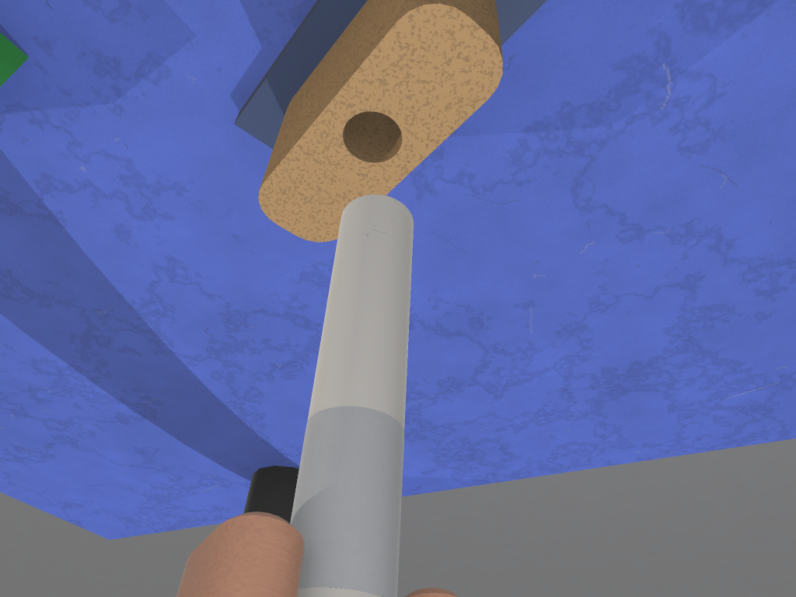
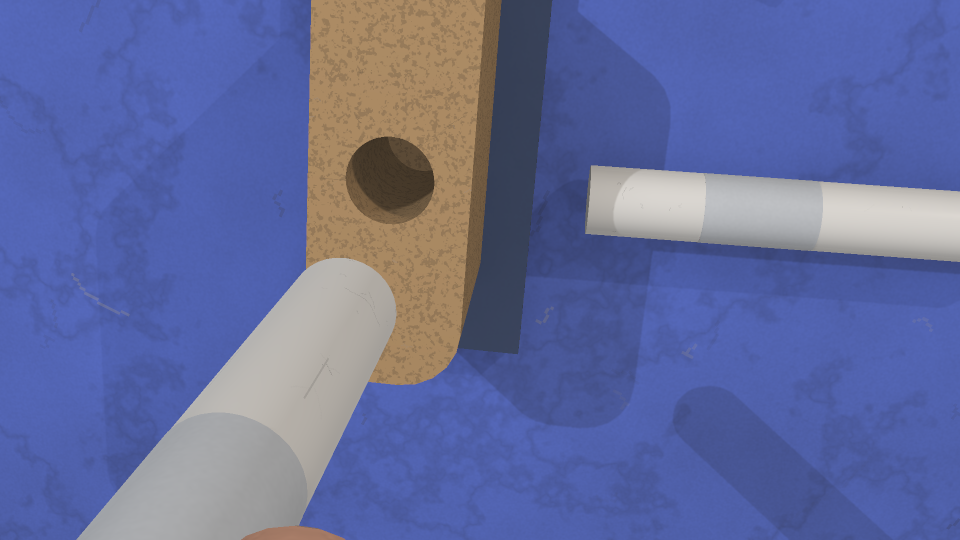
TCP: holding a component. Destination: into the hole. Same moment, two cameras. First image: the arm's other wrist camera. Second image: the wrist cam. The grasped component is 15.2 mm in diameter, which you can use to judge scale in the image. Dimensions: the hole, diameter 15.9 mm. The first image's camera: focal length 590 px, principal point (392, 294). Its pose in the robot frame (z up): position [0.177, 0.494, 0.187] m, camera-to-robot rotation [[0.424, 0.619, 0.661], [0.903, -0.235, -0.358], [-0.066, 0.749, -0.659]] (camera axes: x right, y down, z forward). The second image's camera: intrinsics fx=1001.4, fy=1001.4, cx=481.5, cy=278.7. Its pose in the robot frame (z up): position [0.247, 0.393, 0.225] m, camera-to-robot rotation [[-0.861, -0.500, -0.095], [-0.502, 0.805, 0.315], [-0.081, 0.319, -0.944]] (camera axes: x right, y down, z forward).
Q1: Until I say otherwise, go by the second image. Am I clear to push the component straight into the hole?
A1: No. Shift the component 8.8 mm up in the image. Then guide it straight in.
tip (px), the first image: (377, 219)
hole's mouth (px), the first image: (372, 138)
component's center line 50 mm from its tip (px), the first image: (354, 436)
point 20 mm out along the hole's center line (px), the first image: (365, 185)
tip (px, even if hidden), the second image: (344, 306)
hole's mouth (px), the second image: (389, 181)
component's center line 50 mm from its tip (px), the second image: (225, 489)
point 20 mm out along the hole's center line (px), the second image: (368, 209)
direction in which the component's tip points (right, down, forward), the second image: [0.10, -0.32, 0.94]
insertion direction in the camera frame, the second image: [0.08, -0.32, 0.94]
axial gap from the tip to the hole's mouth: 40.6 mm
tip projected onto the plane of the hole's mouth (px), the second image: (392, 228)
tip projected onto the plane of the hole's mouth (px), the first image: (390, 114)
